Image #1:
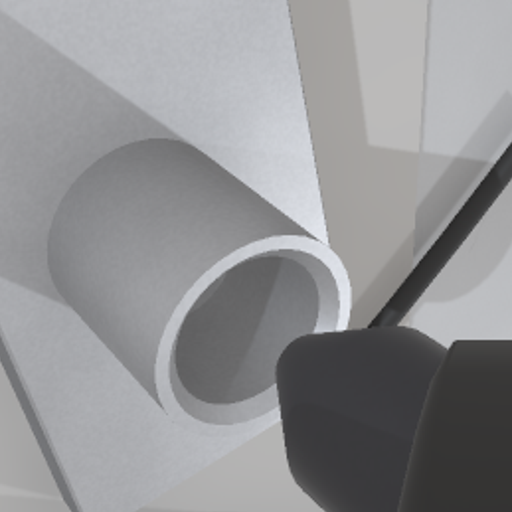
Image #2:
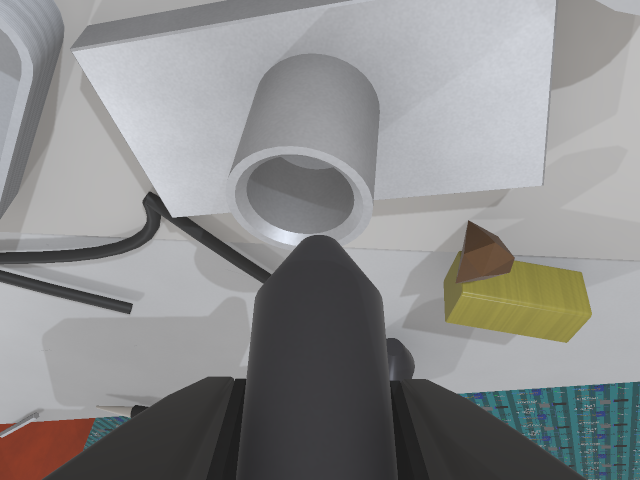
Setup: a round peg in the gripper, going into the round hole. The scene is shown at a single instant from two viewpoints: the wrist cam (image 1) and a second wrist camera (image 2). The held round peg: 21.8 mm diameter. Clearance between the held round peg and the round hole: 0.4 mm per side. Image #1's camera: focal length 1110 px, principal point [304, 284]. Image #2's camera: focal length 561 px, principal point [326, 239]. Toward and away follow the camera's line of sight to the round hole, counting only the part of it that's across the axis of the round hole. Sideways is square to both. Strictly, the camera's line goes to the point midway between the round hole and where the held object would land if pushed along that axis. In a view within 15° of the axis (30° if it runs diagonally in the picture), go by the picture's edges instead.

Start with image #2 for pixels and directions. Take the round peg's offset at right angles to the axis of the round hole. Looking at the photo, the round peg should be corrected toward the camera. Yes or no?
No
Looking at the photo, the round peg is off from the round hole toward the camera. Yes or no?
Yes
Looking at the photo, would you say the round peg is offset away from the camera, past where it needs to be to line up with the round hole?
No
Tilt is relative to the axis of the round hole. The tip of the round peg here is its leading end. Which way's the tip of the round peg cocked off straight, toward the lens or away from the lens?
Away
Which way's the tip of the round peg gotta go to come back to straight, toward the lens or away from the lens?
Toward
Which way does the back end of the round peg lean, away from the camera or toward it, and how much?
Toward the camera, 2 degrees.
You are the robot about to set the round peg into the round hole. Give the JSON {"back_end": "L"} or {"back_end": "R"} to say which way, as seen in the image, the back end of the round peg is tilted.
{"back_end": "R"}
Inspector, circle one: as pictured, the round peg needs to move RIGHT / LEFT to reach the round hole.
Left
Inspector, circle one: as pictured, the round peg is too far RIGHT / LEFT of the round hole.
Right
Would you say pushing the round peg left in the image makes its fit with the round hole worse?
No
